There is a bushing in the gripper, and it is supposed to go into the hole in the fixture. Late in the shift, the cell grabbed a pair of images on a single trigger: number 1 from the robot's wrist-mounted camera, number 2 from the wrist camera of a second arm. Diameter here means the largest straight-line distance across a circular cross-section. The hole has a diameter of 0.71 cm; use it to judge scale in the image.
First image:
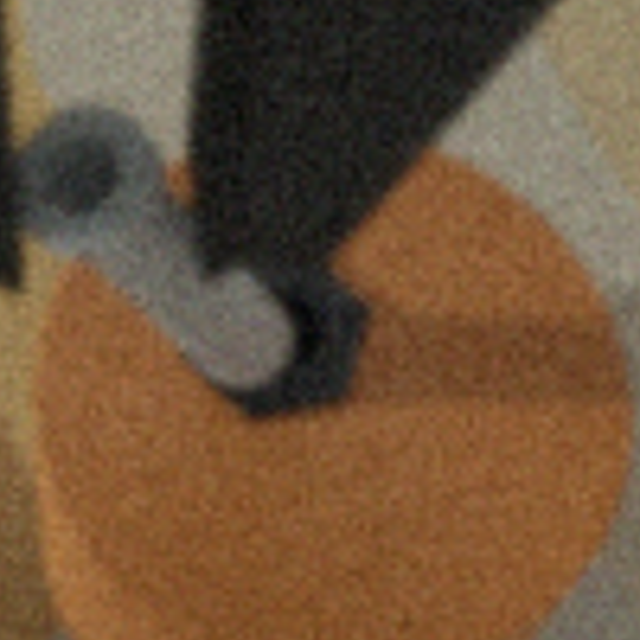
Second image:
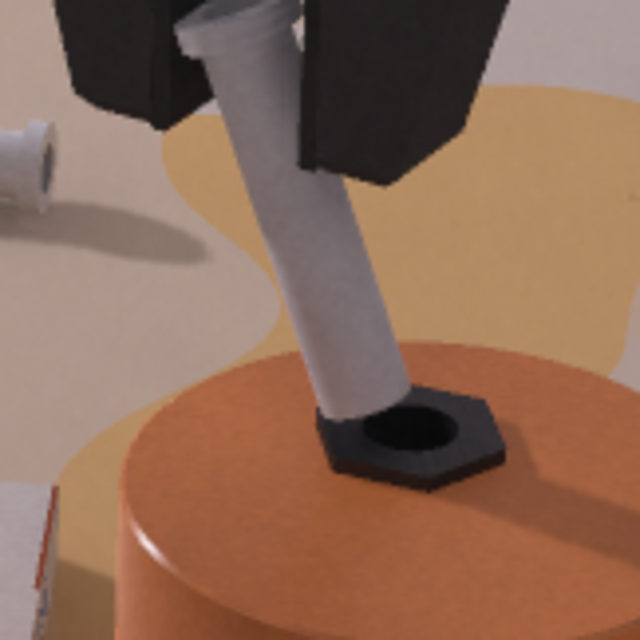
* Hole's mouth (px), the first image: (276, 328)
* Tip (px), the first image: (245, 342)
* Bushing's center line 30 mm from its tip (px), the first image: (87, 182)
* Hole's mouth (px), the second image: (410, 427)
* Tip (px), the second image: (366, 399)
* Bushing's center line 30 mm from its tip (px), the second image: (239, 18)
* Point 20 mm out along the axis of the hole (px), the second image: (426, 181)
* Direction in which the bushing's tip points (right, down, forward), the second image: [0.34, 0.89, 0.30]
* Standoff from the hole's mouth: 2.4 mm
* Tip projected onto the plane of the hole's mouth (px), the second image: (365, 428)
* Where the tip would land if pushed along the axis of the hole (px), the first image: (243, 355)
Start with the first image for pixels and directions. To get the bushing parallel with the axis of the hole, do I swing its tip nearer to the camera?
Yes
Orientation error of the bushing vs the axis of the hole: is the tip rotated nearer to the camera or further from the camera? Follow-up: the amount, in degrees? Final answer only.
Further, 8°
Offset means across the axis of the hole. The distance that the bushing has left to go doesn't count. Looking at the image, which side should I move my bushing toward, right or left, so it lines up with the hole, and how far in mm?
Right, 2.0 mm
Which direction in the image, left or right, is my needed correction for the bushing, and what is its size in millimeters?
Right, 2.0 mm
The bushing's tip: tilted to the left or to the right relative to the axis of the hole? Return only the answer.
Right
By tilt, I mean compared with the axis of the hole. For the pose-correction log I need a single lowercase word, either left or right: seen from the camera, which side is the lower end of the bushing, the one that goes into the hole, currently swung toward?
right
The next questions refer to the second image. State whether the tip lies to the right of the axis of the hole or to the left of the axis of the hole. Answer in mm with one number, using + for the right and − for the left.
-3.3
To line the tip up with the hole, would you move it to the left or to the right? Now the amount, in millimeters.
Right, 3.3 mm
